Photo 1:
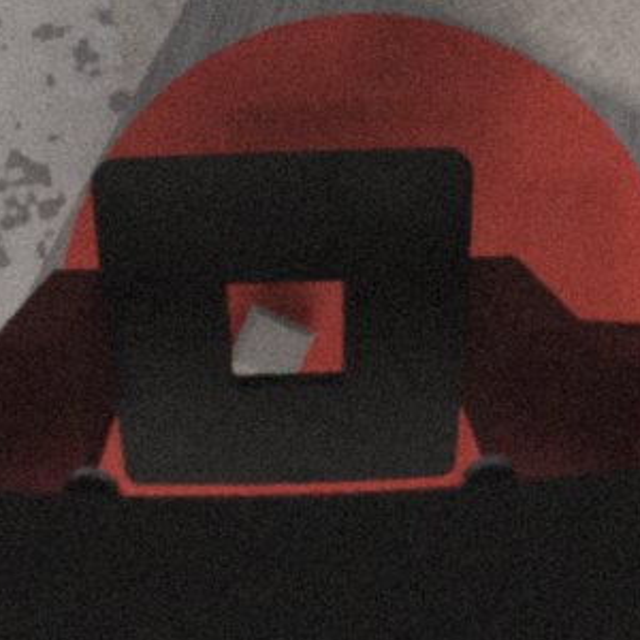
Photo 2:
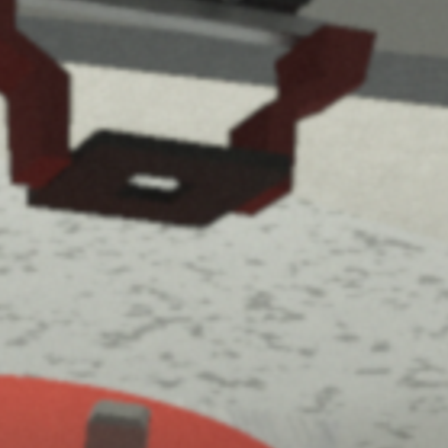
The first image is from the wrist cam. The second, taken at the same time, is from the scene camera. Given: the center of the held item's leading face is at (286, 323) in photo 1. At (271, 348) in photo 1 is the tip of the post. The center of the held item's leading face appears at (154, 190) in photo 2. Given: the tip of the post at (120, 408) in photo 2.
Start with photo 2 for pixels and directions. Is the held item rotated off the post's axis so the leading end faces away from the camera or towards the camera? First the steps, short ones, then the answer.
If it were straight, the held item would be seen about 77° from end-on
It's seen about 108° from end-on
Its rear end leans 108 - 77 = 31° away from the camera, so its leading end points towards the camera
Answer: Towards
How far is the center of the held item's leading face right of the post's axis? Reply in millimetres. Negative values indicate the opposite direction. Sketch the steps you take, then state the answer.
Leading end at (154, 190), post at (120, 408)
Gap along the axis ≈ 56.8 mm
Pushed straight on, it lands at (131, 407)
Its miss has a component of 11.2 px right
Scale that way ≈ 3.92 px/mm
Offset = 11.2 / 3.92 = 2.9 mm
Answer: 2.9
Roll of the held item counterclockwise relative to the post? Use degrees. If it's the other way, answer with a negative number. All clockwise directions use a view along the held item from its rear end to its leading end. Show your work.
Across its leading end, its midline runs from (58, 177) to (248, 203)
Matched to the post, that would run from (52, 193) to (258, 187)
So it's rolled about 28° counterclockwise
Answer: 28
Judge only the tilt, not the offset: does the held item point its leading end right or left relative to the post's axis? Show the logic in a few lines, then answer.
Leading end at (154, 190)
10 mm back along its center line: (155, 151)
If it were straight, that would be at (159, 150)
The difference has a component of 3.8 px left
At about 4.1 px/mm, that's 3.8 / 4.1 = 0.9 mm
Its rear end leans asin(0.9 / 10) = 5° that way, so its leading end points right
Answer: Right
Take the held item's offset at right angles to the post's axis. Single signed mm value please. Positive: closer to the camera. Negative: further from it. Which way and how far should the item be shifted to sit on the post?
1.9
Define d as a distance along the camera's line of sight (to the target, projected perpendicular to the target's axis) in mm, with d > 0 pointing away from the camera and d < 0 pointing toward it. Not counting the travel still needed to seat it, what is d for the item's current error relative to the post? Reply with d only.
1.9
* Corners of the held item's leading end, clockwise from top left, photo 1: (95, 158), (467, 146), (449, 460), (130, 469)
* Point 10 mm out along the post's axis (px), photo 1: (276, 344)
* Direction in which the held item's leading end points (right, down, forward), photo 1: [0.02, -0.29, 0.96]
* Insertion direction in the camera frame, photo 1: [-0.08, 0.24, 0.97]
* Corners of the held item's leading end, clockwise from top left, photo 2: (22, 207), (97, 144), (295, 172), (204, 230)
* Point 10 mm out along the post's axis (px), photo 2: (124, 371)
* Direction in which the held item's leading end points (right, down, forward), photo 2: [-0.02, 0.99, -0.16]
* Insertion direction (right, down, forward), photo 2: [-0.08, 0.93, 0.37]
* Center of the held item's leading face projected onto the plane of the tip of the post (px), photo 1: (256, 352)
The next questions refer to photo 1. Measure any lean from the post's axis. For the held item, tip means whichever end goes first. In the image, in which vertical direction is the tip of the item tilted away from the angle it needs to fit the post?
Up
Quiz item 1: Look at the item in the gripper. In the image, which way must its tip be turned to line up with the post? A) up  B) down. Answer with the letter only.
B
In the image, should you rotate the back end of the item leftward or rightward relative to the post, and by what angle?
Rightward, 5°
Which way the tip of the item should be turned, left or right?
It should be turned to the left.
